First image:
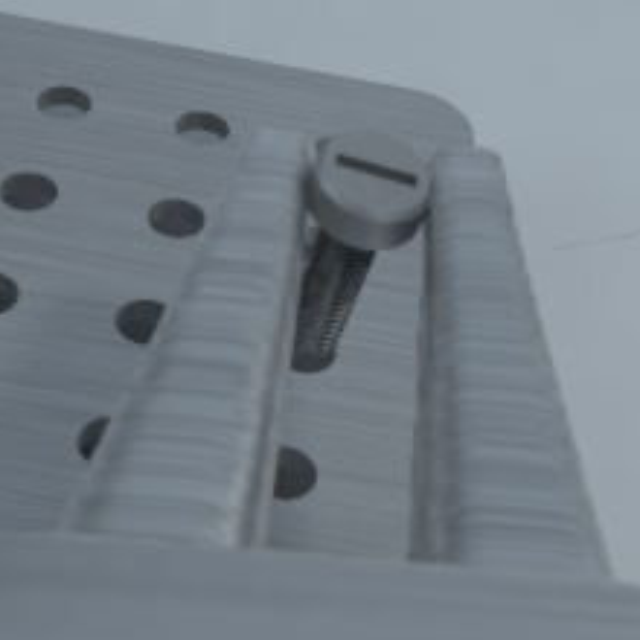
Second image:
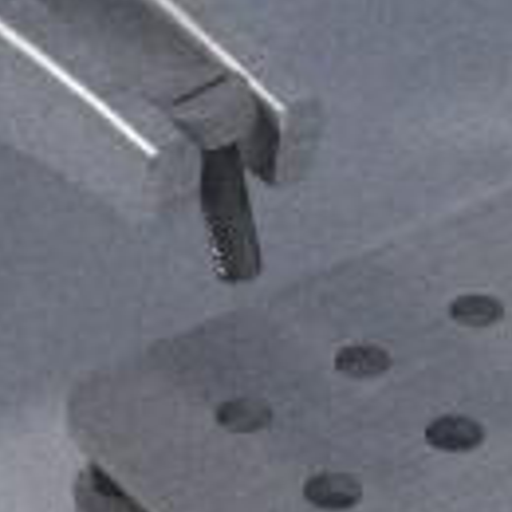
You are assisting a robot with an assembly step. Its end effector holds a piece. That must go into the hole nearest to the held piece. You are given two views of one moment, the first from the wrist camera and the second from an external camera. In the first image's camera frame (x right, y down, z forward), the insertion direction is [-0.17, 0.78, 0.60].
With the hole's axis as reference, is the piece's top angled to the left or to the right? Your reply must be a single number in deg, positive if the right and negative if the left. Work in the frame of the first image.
7.1
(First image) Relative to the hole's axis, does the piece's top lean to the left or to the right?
Right
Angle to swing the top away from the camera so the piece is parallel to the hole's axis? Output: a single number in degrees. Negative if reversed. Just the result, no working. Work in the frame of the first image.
6.2
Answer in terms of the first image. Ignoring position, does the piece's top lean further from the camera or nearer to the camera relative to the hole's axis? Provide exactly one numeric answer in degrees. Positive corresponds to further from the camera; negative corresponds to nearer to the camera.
-6.2
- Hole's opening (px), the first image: (283, 472)
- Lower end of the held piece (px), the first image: (310, 333)
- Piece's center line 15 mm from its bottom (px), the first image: (357, 218)
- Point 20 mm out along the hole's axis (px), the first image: (314, 316)
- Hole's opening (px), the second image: (243, 415)
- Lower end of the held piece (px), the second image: (240, 271)
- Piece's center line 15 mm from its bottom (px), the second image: (212, 142)
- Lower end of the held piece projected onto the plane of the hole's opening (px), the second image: (243, 414)
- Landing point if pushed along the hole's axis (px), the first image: (283, 473)
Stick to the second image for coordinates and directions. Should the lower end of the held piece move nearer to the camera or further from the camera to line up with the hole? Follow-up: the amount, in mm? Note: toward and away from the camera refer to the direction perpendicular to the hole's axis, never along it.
0 mm
